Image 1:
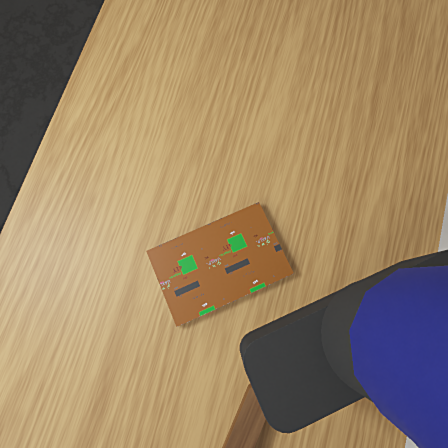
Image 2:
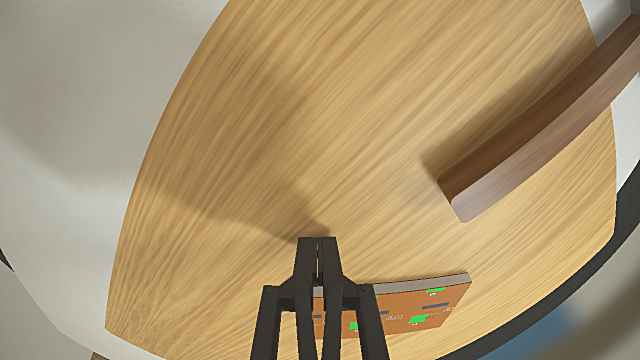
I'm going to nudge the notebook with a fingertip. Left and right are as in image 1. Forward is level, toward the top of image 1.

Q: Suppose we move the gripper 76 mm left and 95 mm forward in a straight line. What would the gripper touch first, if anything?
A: The notebook
